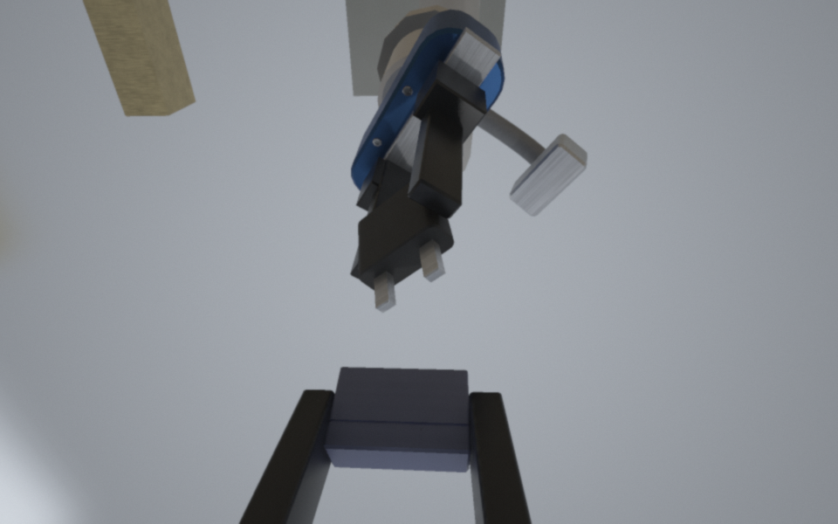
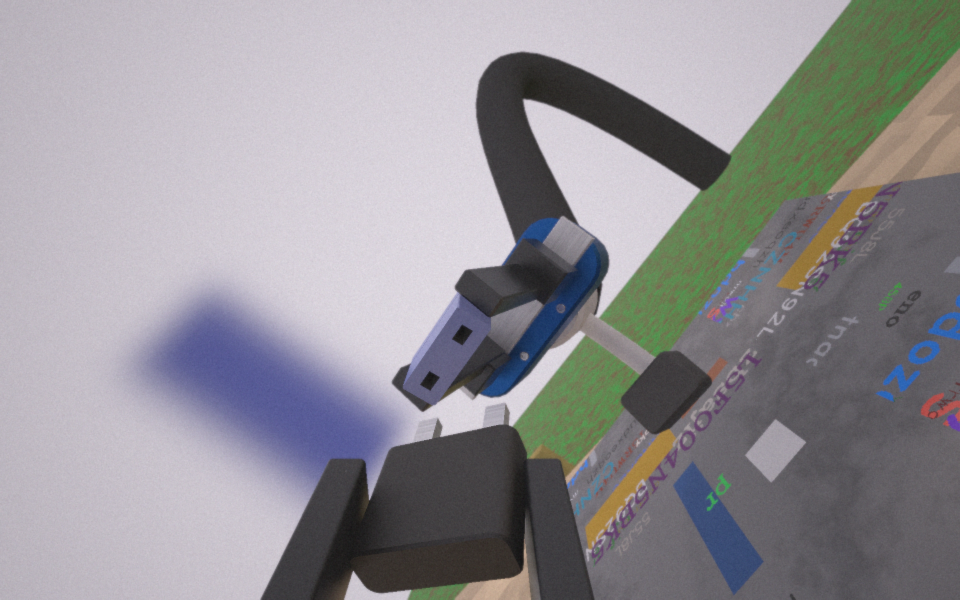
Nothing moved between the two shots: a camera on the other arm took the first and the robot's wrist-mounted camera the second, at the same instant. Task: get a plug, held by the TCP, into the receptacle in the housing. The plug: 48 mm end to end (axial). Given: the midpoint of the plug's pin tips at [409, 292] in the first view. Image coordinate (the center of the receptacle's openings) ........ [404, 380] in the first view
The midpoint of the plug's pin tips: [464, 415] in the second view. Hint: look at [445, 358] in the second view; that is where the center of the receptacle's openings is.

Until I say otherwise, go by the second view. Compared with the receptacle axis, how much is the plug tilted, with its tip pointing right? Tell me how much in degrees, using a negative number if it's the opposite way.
4
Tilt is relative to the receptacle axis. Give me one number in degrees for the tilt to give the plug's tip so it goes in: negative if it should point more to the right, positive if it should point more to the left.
+4°
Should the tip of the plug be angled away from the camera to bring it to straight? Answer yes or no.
yes
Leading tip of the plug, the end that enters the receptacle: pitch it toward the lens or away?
Away
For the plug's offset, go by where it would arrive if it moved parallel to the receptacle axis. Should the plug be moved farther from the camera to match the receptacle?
No
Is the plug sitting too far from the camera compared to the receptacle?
Yes
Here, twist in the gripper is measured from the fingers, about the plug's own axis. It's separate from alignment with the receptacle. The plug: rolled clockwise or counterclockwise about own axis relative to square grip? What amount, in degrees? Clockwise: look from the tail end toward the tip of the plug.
20° counterclockwise
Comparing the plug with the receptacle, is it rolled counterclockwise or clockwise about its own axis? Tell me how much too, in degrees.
37° clockwise
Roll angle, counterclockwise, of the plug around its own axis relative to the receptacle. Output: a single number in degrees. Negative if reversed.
-37
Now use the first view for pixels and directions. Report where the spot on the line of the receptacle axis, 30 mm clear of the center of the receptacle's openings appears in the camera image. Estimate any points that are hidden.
[411, 306]
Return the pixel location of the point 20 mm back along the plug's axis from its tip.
[404, 253]
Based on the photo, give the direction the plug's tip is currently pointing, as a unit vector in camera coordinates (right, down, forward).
[0.11, 0.68, -0.72]
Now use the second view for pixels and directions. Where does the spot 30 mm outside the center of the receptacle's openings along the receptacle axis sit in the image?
[436, 403]
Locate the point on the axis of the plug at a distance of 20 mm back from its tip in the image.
[453, 466]
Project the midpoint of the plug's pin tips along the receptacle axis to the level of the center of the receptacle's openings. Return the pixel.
[468, 371]
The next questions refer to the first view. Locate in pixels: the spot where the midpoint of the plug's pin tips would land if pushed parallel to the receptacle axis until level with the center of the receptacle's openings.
[403, 364]
